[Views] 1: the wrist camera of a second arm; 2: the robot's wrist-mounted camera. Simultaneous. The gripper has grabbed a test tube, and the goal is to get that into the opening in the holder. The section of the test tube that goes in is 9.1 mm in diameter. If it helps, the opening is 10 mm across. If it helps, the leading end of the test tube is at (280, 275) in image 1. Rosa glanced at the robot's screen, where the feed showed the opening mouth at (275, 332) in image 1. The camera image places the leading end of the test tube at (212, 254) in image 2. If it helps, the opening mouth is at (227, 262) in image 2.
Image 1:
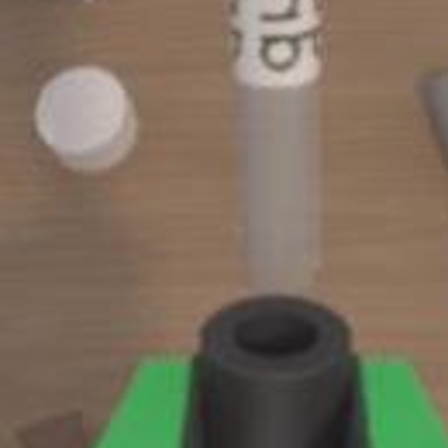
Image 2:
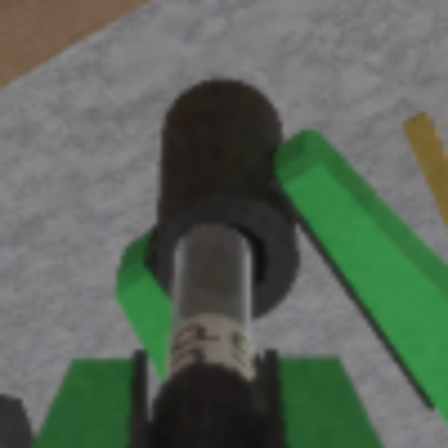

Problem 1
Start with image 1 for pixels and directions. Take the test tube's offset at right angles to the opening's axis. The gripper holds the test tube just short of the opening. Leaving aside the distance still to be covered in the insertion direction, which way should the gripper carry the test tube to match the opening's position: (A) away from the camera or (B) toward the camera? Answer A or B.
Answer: B
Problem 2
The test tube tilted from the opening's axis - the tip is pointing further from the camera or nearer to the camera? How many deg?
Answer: 1° nearer
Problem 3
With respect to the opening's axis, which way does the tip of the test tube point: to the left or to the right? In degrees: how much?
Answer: 1° right
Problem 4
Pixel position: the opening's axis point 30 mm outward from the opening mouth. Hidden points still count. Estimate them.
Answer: (275, 95)
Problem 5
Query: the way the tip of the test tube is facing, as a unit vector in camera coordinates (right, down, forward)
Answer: [0.02, 0.81, 0.58]
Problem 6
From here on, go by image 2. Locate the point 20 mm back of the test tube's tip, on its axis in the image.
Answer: (210, 329)
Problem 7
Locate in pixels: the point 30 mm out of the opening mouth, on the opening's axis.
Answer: (231, 376)
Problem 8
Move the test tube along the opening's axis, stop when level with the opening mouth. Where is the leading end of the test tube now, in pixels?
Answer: (212, 236)
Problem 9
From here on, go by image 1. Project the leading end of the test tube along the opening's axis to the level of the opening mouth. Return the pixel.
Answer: (279, 315)
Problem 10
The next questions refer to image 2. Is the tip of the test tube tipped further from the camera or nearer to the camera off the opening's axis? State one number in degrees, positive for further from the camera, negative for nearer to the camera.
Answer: 0
